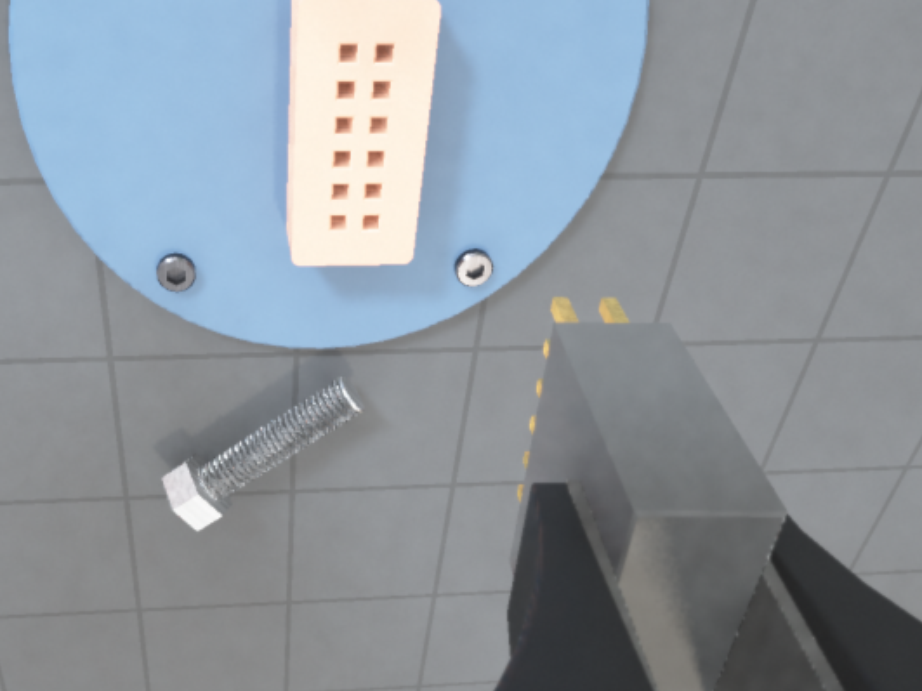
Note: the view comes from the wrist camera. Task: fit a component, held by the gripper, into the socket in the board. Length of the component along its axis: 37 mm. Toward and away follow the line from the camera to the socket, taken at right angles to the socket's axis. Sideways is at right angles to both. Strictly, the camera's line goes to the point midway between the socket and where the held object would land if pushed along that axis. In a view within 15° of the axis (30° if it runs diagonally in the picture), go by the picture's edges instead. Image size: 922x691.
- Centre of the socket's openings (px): (360, 143)
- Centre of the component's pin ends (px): (562, 403)
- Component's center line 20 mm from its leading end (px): (608, 520)
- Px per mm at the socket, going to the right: 6.9
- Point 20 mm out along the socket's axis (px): (382, 201)
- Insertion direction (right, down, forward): [-0.09, -0.62, 0.78]
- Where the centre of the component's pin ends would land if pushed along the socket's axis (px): (462, 210)
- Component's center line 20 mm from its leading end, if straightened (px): (626, 525)
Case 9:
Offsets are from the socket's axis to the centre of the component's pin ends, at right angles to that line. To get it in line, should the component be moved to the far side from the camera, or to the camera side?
To the camera side, 17.4 mm.
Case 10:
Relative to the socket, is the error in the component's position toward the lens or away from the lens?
Away from the lens
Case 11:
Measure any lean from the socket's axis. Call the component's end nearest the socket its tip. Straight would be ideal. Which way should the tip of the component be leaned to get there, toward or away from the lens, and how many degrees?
Toward the lens, 4.1°
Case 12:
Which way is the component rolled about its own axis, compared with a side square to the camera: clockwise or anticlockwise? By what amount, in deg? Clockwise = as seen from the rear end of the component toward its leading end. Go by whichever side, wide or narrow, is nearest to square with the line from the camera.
26.1 degrees clockwise
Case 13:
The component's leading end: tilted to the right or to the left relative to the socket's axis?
Right
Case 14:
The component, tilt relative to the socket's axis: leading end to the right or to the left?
Right
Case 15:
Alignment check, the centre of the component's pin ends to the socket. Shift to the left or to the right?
Left
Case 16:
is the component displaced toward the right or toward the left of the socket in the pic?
toward the right
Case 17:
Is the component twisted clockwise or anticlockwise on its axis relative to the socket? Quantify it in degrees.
1.4 degrees anticlockwise
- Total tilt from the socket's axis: 5.7 degrees
